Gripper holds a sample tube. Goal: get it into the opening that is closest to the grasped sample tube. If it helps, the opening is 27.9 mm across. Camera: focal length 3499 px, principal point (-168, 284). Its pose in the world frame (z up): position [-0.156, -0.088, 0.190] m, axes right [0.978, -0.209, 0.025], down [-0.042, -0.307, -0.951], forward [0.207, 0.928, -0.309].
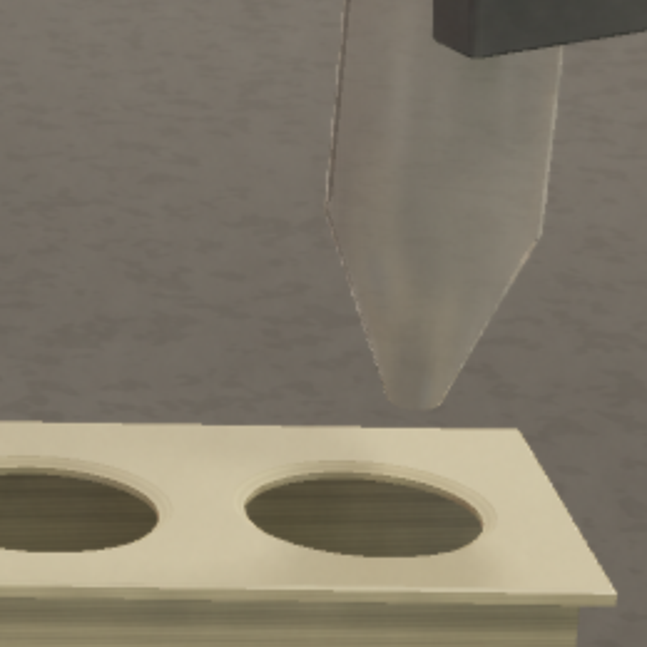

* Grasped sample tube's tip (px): (413, 399)
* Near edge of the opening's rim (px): (359, 551)
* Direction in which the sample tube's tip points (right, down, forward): [-0.04, 0.94, 0.34]
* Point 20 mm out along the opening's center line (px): (376, 345)
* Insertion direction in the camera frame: [-0.02, 0.95, 0.31]
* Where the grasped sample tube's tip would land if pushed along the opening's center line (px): (407, 479)
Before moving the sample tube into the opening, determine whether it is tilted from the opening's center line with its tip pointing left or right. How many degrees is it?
1° left
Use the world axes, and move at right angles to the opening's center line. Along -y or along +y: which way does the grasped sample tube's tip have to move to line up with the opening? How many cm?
0.8 cm -y
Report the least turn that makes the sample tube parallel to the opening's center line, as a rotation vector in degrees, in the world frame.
[-2, -1, 0]
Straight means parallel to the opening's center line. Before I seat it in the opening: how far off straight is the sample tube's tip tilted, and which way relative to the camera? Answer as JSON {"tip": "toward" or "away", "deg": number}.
{"tip": "away", "deg": 2}
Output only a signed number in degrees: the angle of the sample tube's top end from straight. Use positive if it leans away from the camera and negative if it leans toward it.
-2
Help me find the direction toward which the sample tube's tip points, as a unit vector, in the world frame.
[-0.01, 0.04, -1.00]
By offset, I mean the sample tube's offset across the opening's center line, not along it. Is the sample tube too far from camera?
Yes
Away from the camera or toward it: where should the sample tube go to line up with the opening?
Toward it
